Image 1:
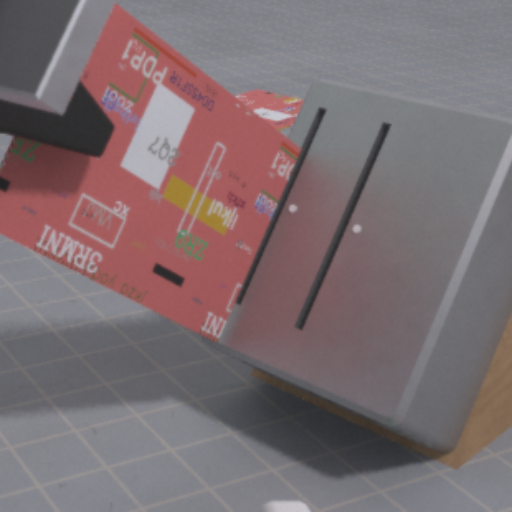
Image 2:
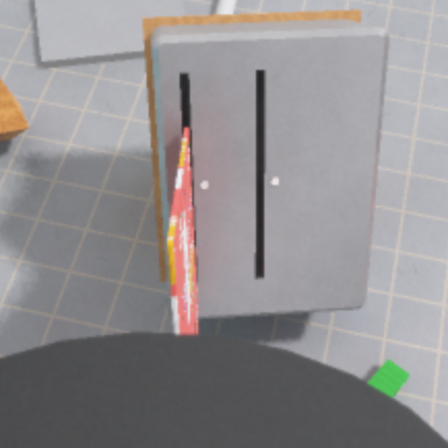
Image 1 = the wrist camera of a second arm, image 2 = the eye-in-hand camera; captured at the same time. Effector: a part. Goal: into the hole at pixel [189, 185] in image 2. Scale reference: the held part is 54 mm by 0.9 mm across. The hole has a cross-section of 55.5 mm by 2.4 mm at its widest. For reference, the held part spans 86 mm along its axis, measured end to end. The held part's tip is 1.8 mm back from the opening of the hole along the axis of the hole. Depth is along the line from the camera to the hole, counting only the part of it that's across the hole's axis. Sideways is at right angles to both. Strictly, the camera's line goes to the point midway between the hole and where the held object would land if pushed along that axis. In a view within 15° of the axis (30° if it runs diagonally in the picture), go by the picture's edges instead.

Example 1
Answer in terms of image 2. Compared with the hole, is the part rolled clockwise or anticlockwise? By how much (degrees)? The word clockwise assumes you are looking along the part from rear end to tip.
Anticlockwise, 1°
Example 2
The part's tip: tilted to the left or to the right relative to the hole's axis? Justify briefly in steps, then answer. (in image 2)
Tip at (192, 230)
50 mm back along its center line: (187, 308)
If it were straight, that would be at (205, 307)
The difference has a component of 18.6 px to the left
At about 4.81 px/mm, that's 18.6 / 4.81 = 3.9 mm
Its rear end leans asin(3.9 / 50) = 4° that way, so its tip points to the right
Final answer: Right
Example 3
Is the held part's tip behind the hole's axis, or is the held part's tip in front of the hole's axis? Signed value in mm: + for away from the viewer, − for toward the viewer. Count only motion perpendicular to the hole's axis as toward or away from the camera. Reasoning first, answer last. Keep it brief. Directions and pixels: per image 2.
Image 2: tip at (192, 230), hole at (189, 185)
Image 1: tip at (258, 244), hole at (280, 204)
Let g be the gap along the axis, d the offset away from image 2's camera, and s the offset to the right in image 2
s ≈ -1.5 mm
In image 2 it looks 11.8 mm out along the axis: 0.26 g + 0.96 d + 0.01 s = 11.8
In image 1 it looks -1.9 mm out along the axis: 0.56 g - 0.34 d - 0.75 s = -1.9
Solving: g = 1.8 mm, d = 11.8 mm
Final answer: 11.8
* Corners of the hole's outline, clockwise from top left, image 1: (319, 107), (327, 109), (240, 305), (232, 302)
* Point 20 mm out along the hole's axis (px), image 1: (242, 176)
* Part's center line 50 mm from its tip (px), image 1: (139, 168)
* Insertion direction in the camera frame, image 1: [0.59, 0.37, 0.72]
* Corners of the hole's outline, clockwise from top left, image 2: (179, 73), (189, 72), (197, 282), (189, 282)
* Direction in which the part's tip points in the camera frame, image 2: [0.00, -0.49, 0.87]
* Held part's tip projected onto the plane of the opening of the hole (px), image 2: (191, 228)
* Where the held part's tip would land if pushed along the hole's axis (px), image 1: (262, 246)
